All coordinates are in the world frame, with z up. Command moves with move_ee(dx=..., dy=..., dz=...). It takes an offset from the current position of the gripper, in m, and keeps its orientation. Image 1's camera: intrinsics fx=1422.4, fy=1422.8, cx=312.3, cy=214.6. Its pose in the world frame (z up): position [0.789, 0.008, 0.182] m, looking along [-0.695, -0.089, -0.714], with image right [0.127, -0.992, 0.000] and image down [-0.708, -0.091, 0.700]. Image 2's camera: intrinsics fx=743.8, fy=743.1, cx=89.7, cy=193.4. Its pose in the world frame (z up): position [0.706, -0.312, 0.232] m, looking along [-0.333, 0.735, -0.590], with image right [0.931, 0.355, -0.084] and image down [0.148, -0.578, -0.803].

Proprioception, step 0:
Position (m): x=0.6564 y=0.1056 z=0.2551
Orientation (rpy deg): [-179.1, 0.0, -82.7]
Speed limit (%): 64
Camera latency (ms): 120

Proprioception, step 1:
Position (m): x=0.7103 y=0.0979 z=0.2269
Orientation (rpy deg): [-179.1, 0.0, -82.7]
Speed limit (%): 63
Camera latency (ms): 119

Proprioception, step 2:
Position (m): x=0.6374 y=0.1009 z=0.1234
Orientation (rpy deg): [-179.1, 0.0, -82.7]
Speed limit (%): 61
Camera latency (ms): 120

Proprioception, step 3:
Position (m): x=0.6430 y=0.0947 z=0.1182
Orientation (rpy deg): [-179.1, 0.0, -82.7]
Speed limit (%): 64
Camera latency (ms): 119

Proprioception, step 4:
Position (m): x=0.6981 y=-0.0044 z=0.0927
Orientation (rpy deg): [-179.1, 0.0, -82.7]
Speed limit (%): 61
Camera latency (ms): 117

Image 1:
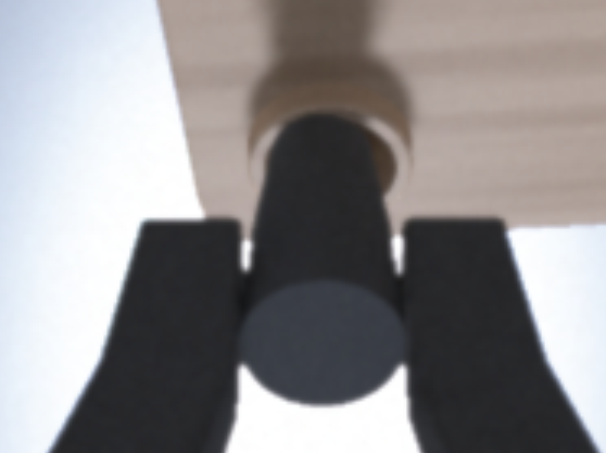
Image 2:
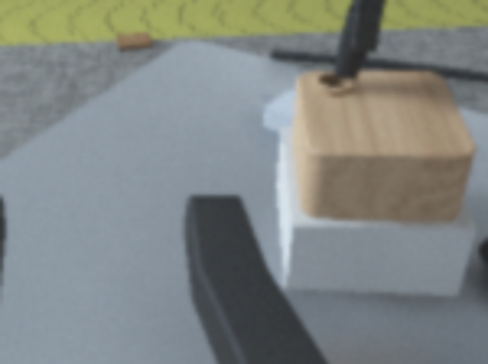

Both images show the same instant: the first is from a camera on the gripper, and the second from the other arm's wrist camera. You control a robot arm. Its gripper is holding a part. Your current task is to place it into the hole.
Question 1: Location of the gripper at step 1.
x=0.7103 y=0.0979 z=0.2269

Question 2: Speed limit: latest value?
61%
